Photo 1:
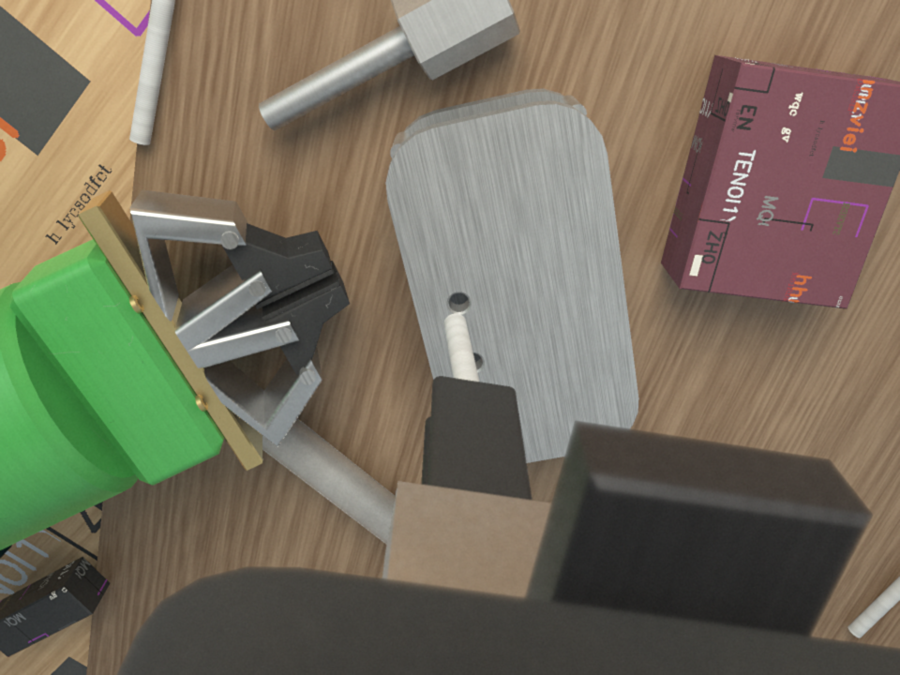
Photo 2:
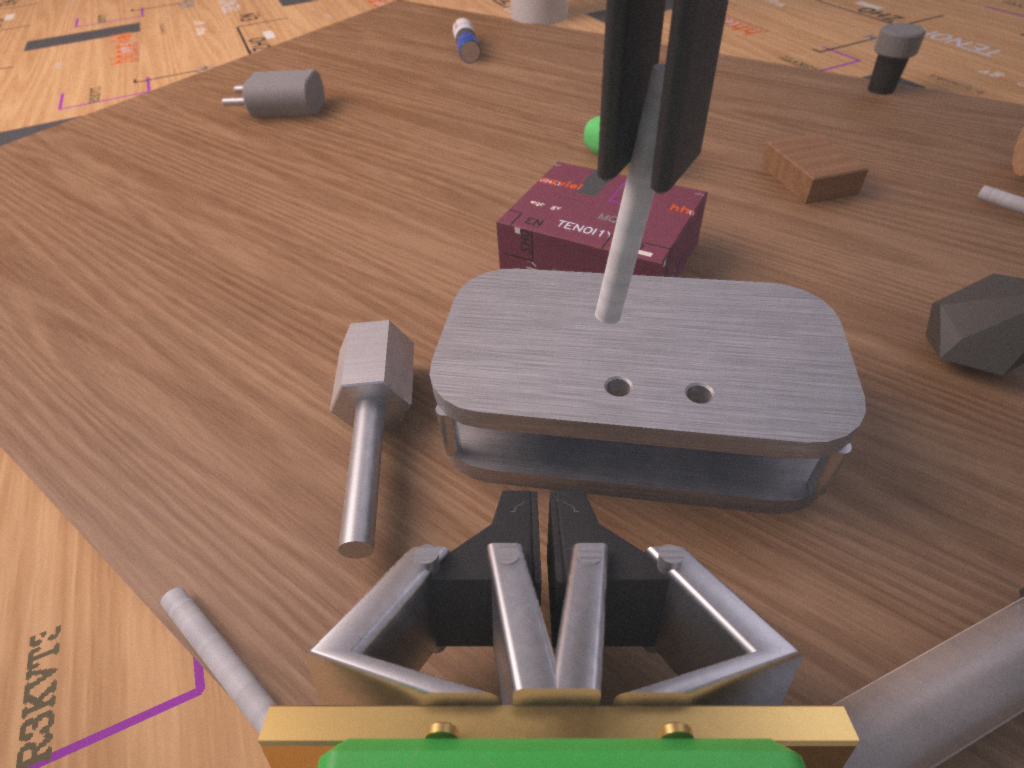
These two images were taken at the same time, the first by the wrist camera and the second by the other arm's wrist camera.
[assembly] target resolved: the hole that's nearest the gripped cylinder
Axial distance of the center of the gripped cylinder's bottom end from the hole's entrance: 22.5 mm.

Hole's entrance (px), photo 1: (459, 303)
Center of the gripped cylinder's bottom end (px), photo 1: (455, 323)
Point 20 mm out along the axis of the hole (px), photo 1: (459, 333)
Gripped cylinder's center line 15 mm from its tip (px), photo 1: (461, 355)
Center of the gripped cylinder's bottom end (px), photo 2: (607, 316)
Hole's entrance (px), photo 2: (618, 386)
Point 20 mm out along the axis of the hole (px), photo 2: (625, 324)
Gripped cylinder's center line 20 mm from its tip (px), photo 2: (628, 235)
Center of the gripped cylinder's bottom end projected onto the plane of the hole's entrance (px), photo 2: (601, 385)
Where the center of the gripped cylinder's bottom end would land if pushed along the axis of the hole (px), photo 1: (454, 290)
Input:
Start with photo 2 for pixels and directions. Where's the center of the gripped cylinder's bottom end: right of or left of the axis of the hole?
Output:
Left
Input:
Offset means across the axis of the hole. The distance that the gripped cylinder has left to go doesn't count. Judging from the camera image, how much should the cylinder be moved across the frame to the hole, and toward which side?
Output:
4.1 mm toward the right
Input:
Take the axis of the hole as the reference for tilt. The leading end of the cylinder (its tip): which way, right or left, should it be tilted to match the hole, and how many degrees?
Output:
Right, 8°
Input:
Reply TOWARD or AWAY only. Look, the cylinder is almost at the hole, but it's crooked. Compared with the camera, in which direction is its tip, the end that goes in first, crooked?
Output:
TOWARD
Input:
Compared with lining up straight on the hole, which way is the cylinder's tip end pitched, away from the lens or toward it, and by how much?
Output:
Toward the lens, 4°
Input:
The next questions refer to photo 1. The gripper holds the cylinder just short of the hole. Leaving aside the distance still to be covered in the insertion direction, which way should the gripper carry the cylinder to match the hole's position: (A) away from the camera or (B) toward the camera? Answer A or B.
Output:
A
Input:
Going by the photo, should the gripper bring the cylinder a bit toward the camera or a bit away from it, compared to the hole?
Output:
A bit away from the camera, 3.9 mm.
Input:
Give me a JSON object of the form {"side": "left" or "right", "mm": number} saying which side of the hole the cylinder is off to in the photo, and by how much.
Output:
{"side": "left", "mm": 1.1}
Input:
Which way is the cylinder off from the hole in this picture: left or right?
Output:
left
